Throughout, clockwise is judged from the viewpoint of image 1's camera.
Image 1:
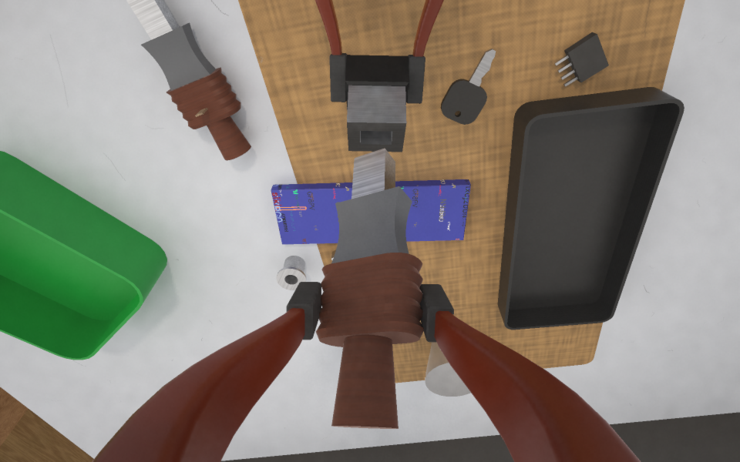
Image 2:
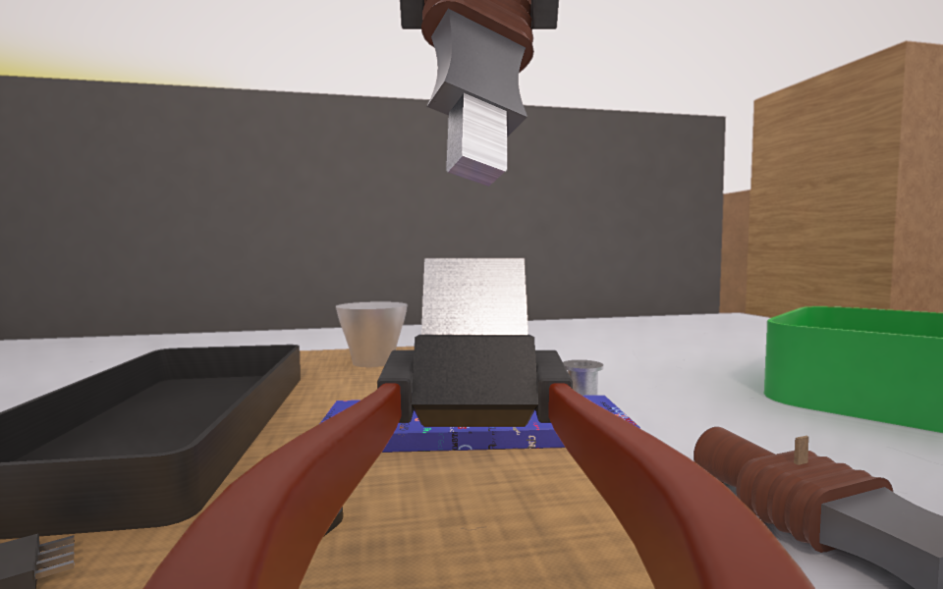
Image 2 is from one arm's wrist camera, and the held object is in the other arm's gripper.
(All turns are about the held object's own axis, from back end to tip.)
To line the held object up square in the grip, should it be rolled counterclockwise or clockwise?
clockwise
